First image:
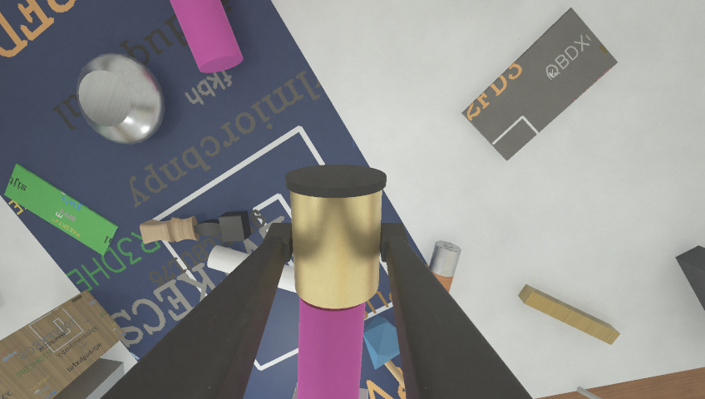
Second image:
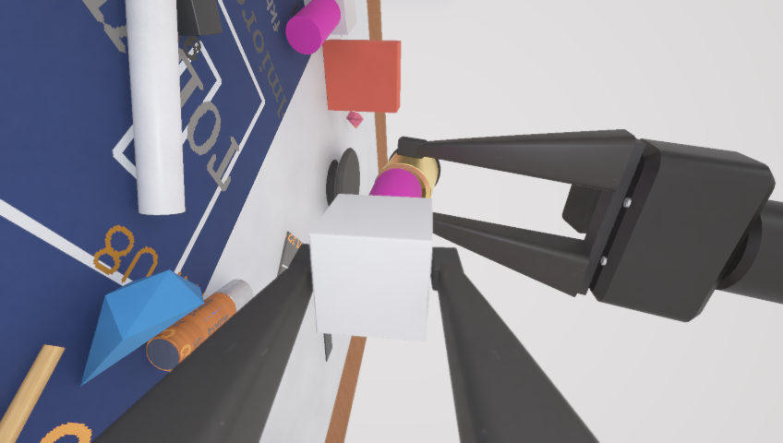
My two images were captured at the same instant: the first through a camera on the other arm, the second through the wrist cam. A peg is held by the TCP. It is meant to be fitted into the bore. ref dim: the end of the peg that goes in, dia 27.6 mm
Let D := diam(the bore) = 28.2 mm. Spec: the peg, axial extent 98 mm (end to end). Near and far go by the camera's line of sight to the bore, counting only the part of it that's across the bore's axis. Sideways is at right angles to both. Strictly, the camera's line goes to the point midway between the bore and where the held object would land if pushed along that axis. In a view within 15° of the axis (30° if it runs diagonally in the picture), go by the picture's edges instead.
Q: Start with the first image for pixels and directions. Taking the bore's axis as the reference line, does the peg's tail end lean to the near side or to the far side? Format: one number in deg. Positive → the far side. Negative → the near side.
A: -6
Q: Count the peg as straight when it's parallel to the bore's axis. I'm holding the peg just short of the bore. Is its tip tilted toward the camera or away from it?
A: Away from the camera.
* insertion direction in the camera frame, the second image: [0.21, -0.40, 0.89]
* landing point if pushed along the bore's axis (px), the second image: [399, 188]
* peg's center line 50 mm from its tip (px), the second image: [387, 228]
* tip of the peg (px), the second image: [397, 192]
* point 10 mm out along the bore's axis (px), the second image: [398, 198]
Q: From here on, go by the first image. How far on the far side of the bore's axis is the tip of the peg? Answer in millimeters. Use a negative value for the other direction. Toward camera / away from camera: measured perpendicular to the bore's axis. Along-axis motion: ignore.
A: 2
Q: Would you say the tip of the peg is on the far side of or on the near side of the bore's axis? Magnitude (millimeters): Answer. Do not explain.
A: far side, 2 mm
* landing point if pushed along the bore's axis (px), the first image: [332, 280]
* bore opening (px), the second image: [401, 192]
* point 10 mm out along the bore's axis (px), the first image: [337, 304]
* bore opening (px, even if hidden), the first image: [337, 283]
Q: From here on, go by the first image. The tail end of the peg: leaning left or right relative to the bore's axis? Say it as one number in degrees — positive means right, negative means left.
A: -3
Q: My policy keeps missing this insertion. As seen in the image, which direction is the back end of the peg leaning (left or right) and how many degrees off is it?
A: Left, 3 degrees
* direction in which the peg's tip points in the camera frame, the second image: [0.10, -0.37, 0.92]
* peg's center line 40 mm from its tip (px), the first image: [329, 376]
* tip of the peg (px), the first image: [333, 293]
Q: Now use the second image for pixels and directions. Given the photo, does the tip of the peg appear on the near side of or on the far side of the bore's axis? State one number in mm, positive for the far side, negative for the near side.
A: -1
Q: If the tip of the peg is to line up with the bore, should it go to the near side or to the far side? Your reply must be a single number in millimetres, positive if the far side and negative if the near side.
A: 1
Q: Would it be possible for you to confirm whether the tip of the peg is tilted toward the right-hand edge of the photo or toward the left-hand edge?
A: It is tilted toward the left-hand edge.
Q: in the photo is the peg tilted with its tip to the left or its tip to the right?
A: left
